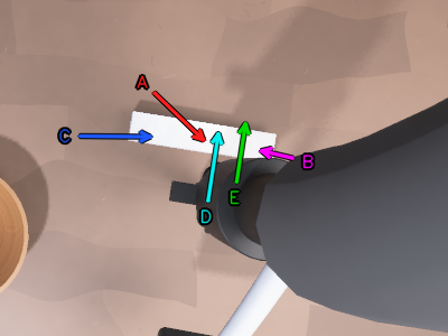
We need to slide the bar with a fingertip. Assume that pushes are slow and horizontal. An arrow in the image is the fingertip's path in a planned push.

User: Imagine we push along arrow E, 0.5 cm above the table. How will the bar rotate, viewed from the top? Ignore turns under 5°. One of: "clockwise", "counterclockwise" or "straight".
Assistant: counterclockwise
